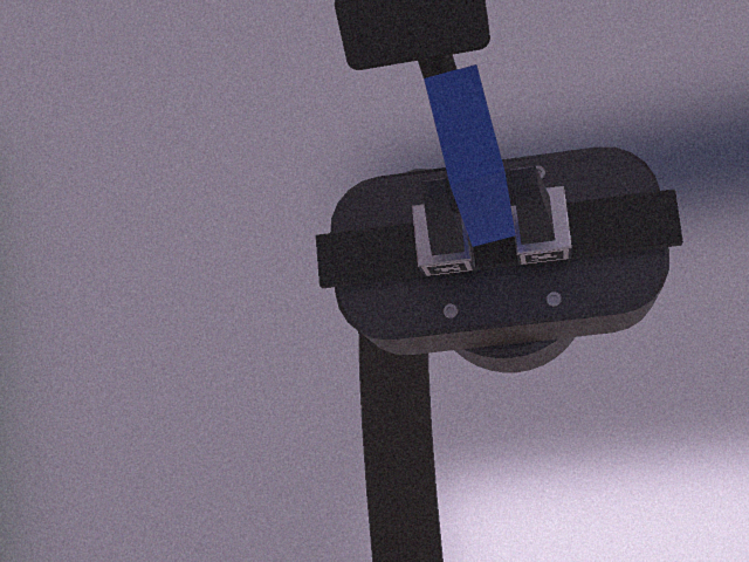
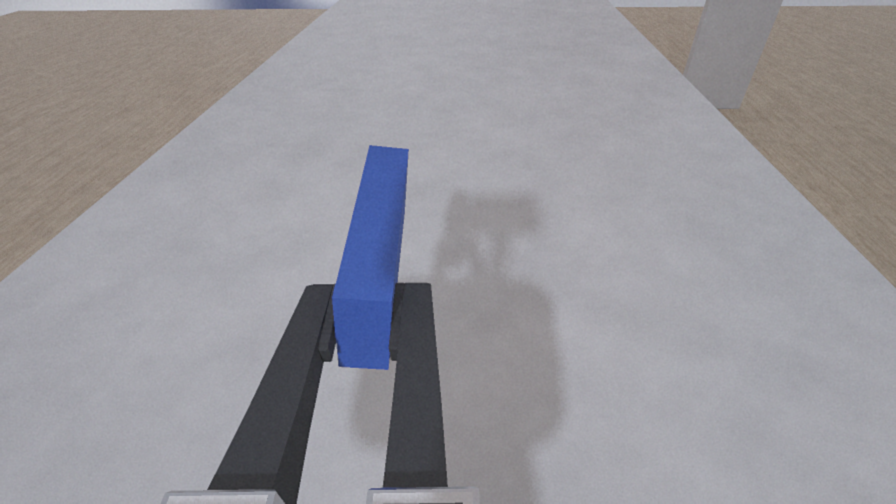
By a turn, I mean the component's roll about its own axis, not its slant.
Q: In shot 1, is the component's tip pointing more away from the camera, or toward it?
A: Toward

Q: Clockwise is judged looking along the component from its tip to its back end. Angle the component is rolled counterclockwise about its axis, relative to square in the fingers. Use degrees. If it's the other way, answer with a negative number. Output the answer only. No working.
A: 8
